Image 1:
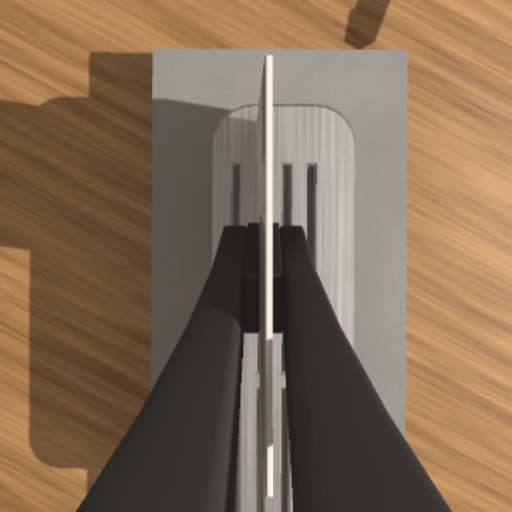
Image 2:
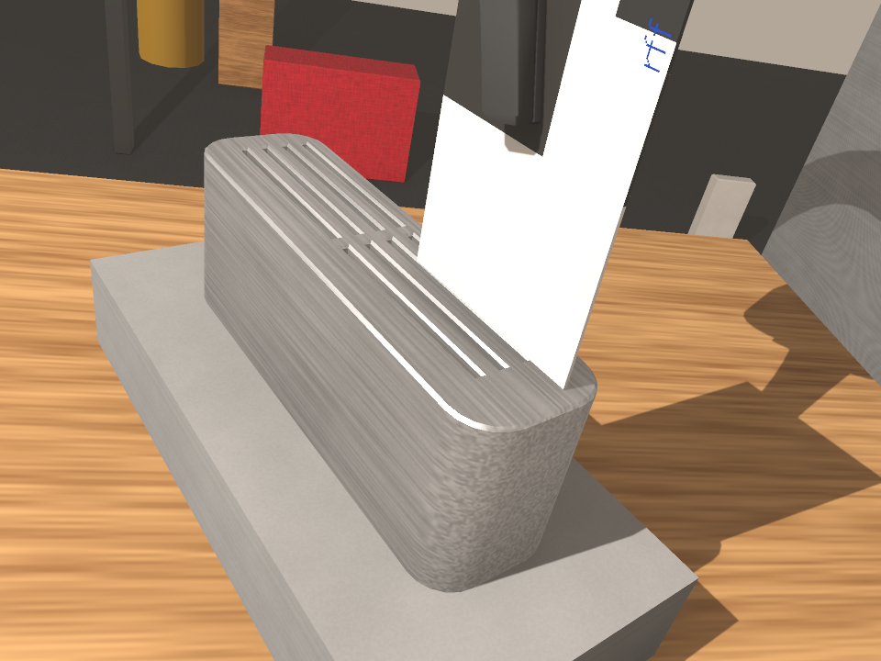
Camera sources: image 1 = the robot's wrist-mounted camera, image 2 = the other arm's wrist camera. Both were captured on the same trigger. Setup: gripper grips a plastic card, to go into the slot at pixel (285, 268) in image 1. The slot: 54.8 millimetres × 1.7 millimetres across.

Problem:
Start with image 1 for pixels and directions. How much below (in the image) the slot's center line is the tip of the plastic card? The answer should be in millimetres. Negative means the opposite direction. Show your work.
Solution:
Tip at (258, 223), slot at (285, 268)
Gap along the axis ≈ 0.2 mm
Pushed straight in, it lands at (258, 223)
Its miss has a component of 45.3 px toward the top of the picture
Scale that way ≈ 3.77 px/mm
Offset = 45.3 / 3.77 = 12.0 mm
=> -12.0
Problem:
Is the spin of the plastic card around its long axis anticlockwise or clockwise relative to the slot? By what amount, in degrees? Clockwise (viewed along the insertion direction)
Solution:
0°
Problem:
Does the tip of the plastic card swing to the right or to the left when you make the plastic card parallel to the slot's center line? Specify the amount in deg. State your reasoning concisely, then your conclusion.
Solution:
Tip at (258, 223)
50 mm back along its center line: (262, 243)
If it were straight, that would be at (256, 243)
The difference has a component of 6.4 px to the right
At about 5.5 px/mm, that's 6.4 / 5.5 = 1.2 mm
Its tail end leans asin(1.2 / 50) = 1° that way, so its tip points to the left
=> Right, 1°
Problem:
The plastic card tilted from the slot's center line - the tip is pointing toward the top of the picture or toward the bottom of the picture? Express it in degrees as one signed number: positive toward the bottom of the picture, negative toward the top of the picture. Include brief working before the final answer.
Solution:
Tip at (258, 223)
50 mm back along its center line: (262, 243)
If it were straight, that would be at (256, 243)
The difference has a component of 0.1 px toward the bottom of the picture
At about 5.5 px/mm, that's 0.1 / 5.5 = 0.0 mm
Its tail end leans asin(0.0 / 50) = 0° that way
=> 0
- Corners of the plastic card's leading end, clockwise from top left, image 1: (256, 126), (260, 126), (260, 319), (256, 319)
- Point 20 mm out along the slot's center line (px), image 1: (288, 281)
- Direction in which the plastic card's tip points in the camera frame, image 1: [-0.03, 0.00, 1.00]
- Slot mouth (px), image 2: (428, 298)
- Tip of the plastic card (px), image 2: (484, 319)
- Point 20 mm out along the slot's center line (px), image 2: (444, 222)
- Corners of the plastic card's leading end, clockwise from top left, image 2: (419, 264), (422, 263), (561, 385), (558, 386)
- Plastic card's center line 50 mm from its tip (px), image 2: (533, 108)
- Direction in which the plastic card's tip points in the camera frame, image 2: [-0.15, 0.80, 0.58]
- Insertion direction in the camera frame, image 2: [-0.17, 0.80, 0.57]
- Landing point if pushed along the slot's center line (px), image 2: (484, 319)
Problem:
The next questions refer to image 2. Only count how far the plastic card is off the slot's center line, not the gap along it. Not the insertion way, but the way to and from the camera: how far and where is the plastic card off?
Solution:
3.6 mm too close to the camera
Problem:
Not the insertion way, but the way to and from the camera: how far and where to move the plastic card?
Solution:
3.6 mm farther from the camera
